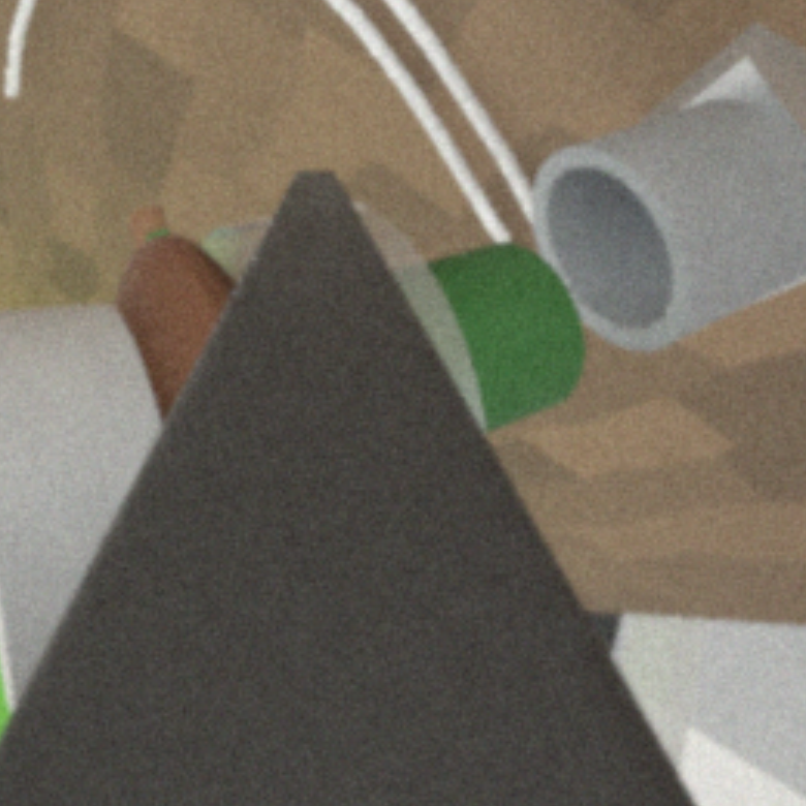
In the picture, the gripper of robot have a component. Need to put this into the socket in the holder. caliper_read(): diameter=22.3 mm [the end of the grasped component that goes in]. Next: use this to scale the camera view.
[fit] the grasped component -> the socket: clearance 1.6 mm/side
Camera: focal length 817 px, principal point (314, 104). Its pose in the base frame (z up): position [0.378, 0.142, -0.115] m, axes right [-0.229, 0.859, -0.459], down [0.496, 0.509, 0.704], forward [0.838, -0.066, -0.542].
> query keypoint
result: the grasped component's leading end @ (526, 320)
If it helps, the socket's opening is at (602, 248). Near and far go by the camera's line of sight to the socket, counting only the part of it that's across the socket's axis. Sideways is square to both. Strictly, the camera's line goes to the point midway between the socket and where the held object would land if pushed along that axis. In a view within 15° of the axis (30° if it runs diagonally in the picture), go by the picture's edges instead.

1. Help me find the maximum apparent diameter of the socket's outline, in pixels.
175 px

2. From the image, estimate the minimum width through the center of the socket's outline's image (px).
105 px

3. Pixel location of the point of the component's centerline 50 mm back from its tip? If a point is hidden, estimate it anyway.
(176, 437)

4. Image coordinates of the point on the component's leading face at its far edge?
(485, 336)

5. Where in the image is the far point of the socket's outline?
(558, 268)

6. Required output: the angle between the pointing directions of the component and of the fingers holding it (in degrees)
63°

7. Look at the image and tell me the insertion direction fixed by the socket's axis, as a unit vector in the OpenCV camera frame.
[0.89, -0.24, 0.39]

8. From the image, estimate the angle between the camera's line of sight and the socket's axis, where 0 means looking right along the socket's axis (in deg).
52°

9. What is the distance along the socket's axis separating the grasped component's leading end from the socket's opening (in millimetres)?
20 mm

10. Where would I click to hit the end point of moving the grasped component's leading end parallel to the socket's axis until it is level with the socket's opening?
(633, 273)

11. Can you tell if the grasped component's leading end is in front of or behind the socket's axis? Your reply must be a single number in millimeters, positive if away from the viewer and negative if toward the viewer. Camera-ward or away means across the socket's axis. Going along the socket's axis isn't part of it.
-4

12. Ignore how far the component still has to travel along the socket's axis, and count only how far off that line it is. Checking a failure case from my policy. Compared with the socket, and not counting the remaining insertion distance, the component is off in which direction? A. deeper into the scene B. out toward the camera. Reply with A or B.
B

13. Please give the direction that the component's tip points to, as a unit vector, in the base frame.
[0.12, 0.66, -0.74]

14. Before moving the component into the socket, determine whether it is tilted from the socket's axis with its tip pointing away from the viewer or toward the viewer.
away

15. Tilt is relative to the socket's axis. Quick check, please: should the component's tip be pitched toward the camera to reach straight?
Yes

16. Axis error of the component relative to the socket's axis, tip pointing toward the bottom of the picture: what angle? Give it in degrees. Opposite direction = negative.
4

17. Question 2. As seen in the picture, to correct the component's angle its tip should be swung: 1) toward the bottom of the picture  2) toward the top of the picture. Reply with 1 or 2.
2

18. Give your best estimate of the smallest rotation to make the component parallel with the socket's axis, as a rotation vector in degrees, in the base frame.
[-4, 5, 4]

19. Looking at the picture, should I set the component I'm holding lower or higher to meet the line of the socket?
higher

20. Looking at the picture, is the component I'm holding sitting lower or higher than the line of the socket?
lower

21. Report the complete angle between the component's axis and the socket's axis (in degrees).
8°
